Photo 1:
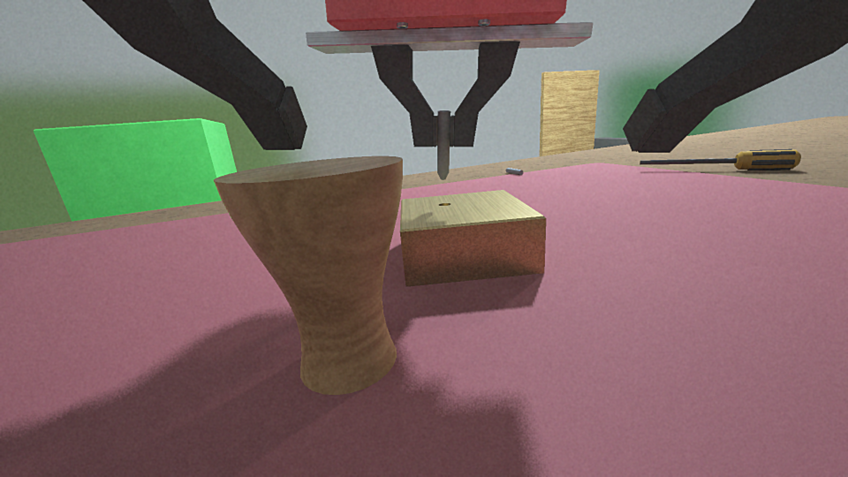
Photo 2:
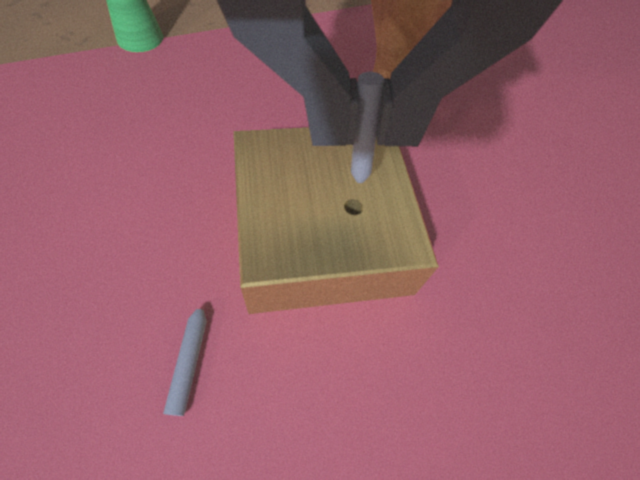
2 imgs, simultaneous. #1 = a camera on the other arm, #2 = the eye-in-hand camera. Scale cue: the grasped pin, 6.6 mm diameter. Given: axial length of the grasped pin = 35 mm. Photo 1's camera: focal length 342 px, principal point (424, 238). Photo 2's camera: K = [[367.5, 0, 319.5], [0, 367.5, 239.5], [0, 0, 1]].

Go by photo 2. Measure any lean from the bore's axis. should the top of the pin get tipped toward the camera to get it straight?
yes
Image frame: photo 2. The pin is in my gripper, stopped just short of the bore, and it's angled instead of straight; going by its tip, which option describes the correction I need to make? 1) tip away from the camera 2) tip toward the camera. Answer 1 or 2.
1
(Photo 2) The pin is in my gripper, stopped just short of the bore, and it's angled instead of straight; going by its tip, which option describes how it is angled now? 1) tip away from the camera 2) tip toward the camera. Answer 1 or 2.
2
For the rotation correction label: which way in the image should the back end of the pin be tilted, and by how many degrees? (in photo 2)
Right, 7°
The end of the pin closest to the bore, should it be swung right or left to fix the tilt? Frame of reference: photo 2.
It should be swung left.
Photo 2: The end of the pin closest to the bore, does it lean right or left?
It leans right.
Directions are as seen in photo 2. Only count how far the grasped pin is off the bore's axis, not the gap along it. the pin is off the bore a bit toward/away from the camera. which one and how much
away, 0.9 mm
